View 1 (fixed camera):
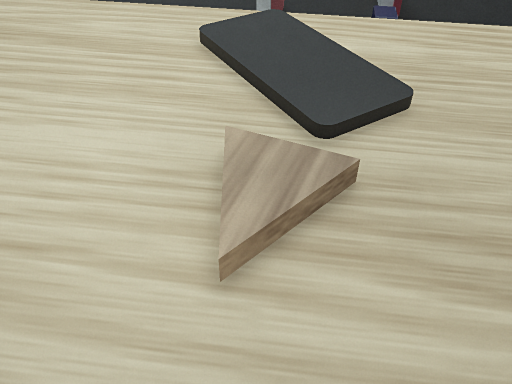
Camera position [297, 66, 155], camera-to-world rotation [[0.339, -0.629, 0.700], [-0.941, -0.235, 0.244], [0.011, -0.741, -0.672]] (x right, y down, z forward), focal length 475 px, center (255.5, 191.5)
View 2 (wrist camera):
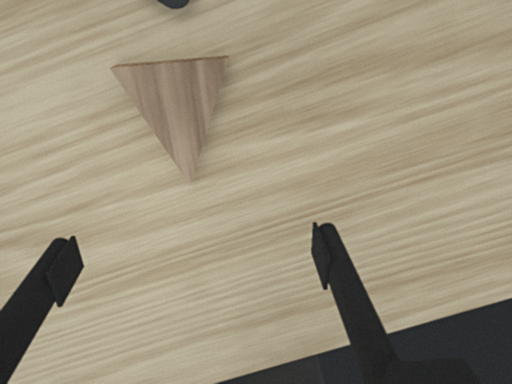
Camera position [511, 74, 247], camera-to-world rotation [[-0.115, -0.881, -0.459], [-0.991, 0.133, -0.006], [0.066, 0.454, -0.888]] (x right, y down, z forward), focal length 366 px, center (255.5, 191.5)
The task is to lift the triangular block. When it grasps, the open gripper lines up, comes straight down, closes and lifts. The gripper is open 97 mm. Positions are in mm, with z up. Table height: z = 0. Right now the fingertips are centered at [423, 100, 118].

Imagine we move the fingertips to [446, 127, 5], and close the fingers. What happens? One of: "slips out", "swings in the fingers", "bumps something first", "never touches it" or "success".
success
